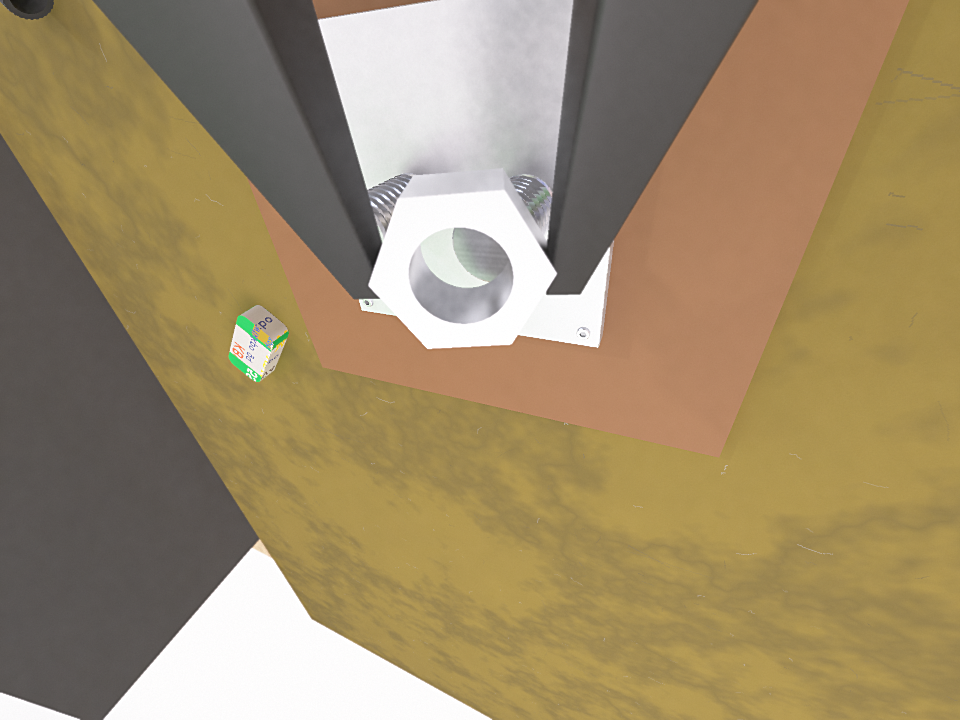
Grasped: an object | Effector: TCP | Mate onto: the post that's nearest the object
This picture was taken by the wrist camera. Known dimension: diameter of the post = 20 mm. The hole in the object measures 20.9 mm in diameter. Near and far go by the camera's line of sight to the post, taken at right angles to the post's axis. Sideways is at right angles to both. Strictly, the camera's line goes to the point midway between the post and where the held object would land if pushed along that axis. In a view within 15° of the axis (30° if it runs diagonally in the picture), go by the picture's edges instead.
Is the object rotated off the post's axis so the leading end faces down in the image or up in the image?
Up
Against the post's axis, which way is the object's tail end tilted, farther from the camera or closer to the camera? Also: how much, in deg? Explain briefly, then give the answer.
Leading end at (465, 246)
10 mm back along its center line: (463, 264)
If it were straight, that would be at (446, 264)
The difference has a component of 10.1 px closer to the camera
At about 3.86 px/mm, that's 10.1 / 3.86 = 2.6 mm
Its tail end leans asin(2.6 / 10) = 15° that way, so its leading end points farther from the camera
Final answer: 15° closer
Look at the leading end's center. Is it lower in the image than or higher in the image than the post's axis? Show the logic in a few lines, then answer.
Leading end at (465, 246), post at (486, 247)
Gap along the axis ≈ 7.5 mm
Pushed straight on, it lands at (478, 234)
Its miss has a component of 14.6 px up in the image
Scale that way ≈ 4.19 px/mm
Offset = 14.6 / 4.19 = 3.5 mm
Final answer: Higher
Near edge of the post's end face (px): (511, 224)
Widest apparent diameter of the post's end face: 75 px
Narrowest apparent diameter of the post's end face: 64 px
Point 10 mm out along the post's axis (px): (470, 264)
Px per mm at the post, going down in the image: 4.1
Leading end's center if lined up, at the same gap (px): (474, 259)
